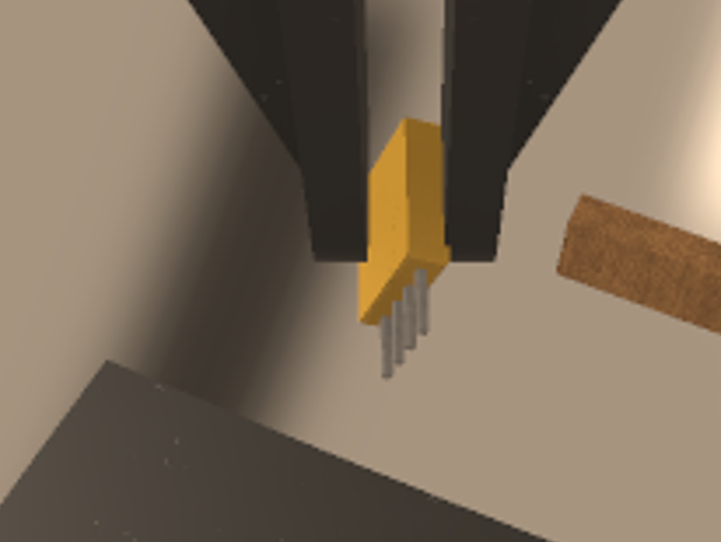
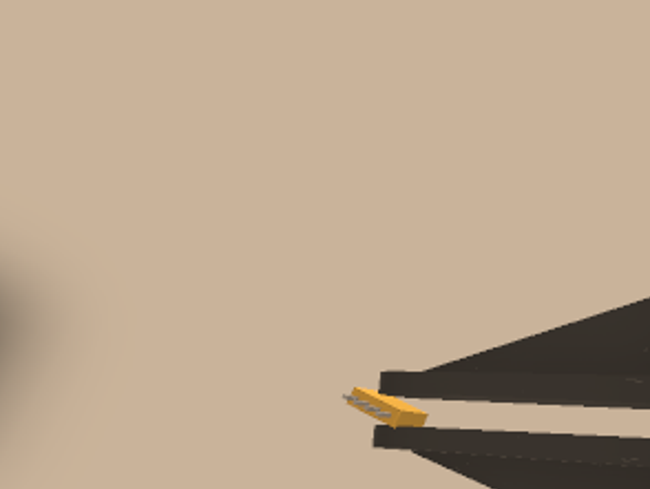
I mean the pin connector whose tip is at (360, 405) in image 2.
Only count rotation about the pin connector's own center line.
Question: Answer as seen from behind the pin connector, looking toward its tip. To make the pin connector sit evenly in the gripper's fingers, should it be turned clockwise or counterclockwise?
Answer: Clockwise
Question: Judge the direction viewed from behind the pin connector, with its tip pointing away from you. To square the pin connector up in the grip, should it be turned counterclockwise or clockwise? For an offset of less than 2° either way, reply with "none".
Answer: Clockwise
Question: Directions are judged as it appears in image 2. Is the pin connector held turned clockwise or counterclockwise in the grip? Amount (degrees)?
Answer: 22° clockwise
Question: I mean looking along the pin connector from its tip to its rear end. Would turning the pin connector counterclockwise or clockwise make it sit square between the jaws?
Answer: Counterclockwise
